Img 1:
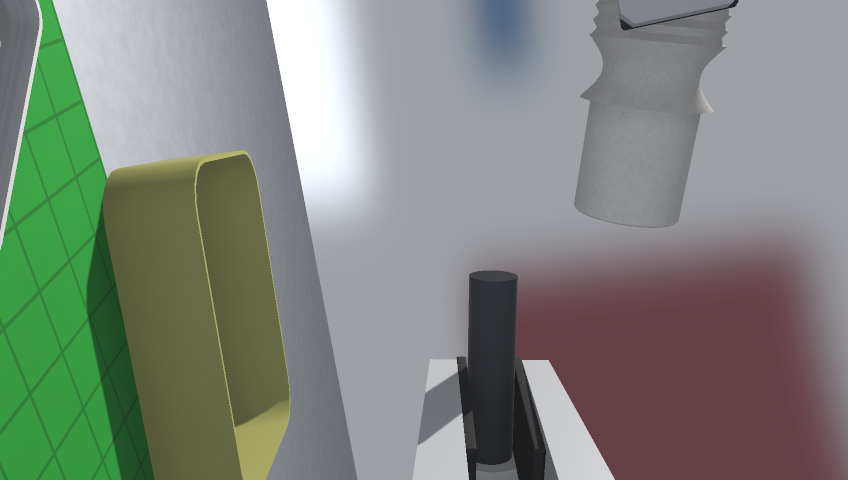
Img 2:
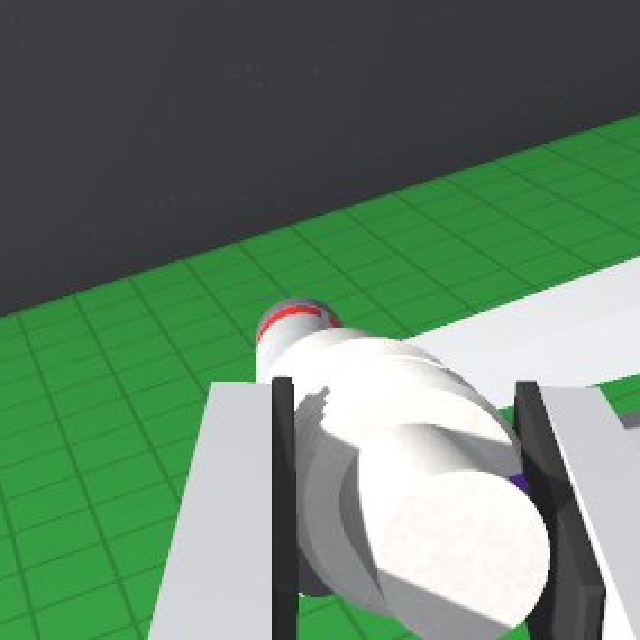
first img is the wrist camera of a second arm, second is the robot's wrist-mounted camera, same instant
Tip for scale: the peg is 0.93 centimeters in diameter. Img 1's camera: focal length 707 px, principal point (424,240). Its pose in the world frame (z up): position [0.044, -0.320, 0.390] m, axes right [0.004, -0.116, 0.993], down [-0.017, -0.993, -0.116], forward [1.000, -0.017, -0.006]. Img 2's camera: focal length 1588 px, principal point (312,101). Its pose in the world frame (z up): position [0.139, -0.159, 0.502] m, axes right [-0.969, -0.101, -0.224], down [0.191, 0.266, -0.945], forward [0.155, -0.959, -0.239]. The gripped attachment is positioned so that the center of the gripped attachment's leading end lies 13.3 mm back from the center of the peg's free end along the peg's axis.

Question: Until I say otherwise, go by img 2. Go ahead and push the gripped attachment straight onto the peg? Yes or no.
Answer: No. Swing the gripped attachment's tail end 7° left and 5° away from the camera, pivoting on its leading end. Move the gripped attachment 4.5 mm left and 23.2 mm away from the camera. Then slide it straight on.
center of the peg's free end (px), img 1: (493,275)
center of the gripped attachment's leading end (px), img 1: (625,212)
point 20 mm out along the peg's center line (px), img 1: (495,171)
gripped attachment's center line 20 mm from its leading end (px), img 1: (645,100)
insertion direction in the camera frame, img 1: [-0.01, 0.98, 0.18]
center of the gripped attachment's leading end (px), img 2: (339,408)
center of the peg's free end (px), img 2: (317,561)
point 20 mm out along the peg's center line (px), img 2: (323,634)
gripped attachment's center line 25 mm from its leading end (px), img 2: (382,459)
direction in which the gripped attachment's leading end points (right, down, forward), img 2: [-0.15, -0.01, 0.99]
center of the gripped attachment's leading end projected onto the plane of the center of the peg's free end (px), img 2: (334,374)
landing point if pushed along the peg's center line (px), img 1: (621,285)
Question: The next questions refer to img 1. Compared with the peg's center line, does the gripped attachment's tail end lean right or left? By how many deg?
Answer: 6° right
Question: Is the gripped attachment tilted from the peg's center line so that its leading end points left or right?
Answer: left
